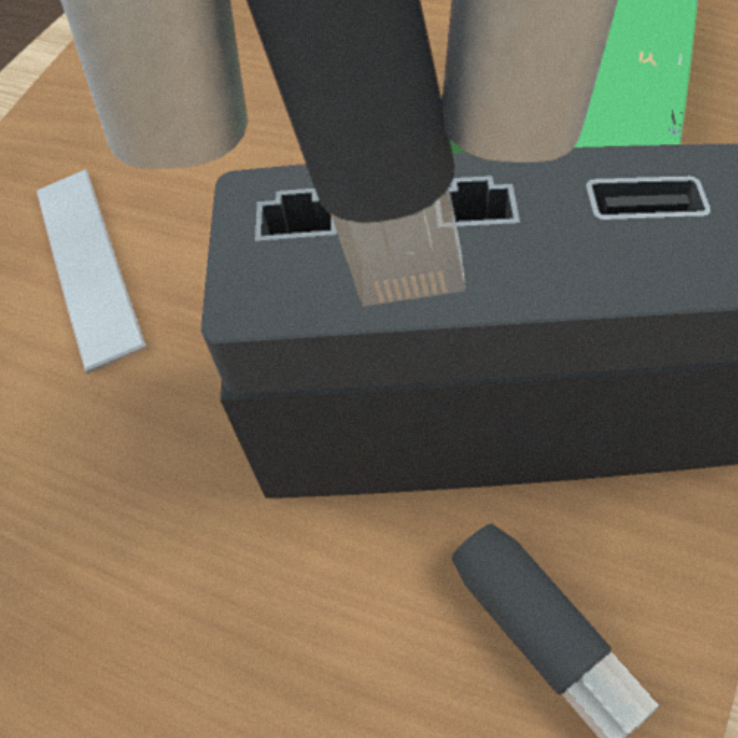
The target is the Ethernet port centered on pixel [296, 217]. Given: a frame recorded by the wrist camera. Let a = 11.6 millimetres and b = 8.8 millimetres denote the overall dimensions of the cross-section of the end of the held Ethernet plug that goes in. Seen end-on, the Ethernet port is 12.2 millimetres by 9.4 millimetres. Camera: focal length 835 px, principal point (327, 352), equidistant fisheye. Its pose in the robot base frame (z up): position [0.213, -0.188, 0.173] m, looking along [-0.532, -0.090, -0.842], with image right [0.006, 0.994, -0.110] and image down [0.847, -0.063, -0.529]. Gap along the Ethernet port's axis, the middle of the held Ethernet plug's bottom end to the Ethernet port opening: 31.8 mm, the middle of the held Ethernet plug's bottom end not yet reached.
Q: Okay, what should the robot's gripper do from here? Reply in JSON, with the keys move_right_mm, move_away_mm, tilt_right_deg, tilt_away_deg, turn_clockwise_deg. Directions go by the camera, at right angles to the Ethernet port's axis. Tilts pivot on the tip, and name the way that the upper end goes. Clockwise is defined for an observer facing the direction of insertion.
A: {"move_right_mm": -14.6, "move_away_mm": 40.3, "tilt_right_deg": 8, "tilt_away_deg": -6, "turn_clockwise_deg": 0}

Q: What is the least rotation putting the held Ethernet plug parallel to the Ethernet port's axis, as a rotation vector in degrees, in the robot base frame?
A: [-8, 5, 0]

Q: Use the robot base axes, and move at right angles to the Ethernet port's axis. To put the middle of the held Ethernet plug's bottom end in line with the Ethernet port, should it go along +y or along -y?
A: -y

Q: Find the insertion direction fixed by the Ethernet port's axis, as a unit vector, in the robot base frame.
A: [0.00, 0.00, -1.00]

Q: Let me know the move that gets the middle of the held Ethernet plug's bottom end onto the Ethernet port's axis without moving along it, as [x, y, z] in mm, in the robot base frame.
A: [-38.7, -18.4, 0.0]
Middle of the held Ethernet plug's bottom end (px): (412, 278)
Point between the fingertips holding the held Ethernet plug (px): (344, 129)
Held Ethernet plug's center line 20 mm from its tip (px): (375, 142)
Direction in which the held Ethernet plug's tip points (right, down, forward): [0.25, 0.59, 0.77]
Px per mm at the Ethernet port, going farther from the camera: 4.3
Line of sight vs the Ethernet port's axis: 42°
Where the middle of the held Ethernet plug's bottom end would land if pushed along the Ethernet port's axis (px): (417, 410)
